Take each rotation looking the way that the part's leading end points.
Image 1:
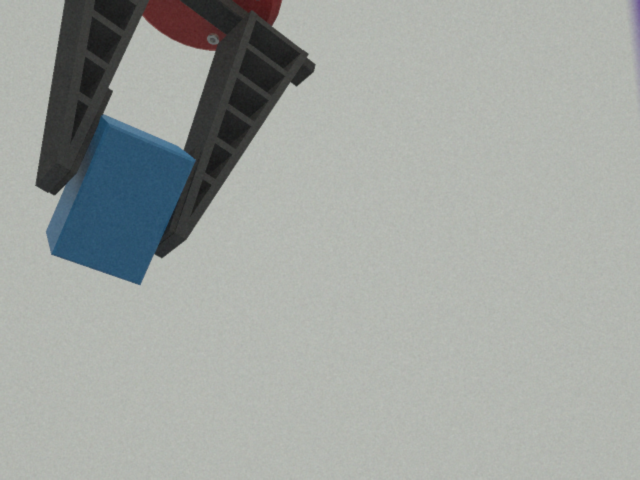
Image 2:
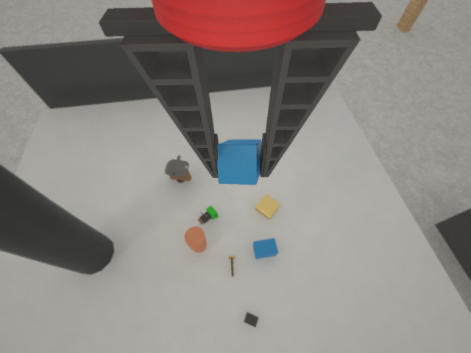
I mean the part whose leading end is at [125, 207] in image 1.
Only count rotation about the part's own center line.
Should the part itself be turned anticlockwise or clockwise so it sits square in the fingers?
Anticlockwise
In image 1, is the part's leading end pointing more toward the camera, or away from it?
Toward
